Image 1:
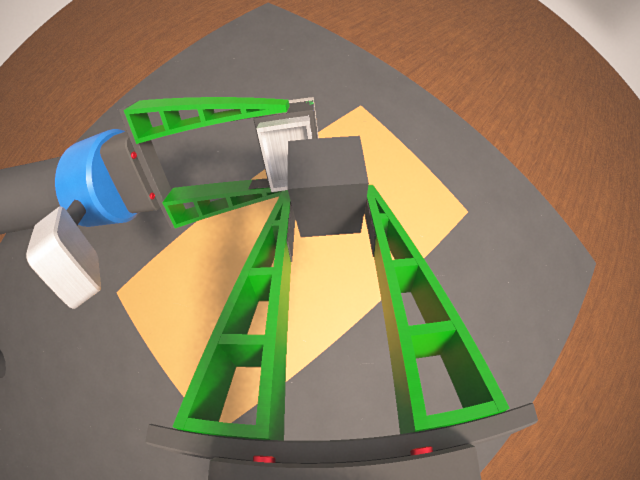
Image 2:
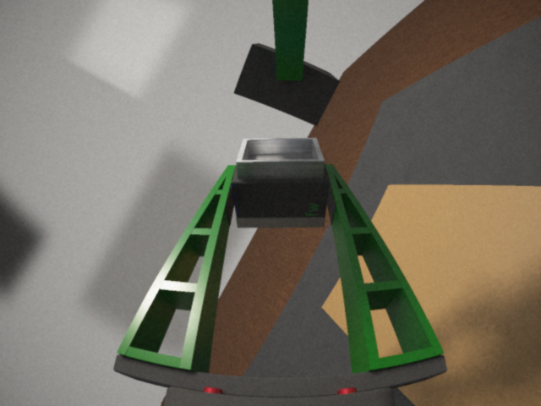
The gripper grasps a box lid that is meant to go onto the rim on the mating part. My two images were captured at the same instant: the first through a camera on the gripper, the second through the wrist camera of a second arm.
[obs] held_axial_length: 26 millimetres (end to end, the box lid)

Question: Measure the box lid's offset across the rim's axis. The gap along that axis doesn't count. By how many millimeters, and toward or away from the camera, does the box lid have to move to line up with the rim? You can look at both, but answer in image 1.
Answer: 4.4 mm away from the camera.

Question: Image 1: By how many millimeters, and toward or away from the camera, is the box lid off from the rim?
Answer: 4.4 mm toward the camera.

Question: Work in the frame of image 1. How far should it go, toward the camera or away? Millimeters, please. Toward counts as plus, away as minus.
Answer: -4.4 mm

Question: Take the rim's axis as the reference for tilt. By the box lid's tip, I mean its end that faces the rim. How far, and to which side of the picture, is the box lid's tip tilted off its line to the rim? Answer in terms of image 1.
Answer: 3° to the left

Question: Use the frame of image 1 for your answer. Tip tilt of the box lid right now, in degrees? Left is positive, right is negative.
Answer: +3°

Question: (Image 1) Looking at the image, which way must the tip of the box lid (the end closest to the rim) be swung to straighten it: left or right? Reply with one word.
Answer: right

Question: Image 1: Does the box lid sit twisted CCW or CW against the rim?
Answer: It sits twisted 2° CW.

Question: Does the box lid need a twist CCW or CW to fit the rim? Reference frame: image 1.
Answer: It needs a 2° twist CCW.

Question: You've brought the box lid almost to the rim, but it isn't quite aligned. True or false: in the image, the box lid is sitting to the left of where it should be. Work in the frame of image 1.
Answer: False

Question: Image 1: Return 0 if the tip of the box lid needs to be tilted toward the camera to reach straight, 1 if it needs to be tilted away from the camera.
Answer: 1

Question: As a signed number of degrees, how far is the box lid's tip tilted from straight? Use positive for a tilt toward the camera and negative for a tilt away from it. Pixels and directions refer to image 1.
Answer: +23°

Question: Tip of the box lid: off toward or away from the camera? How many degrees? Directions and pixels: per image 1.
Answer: Toward, 23°
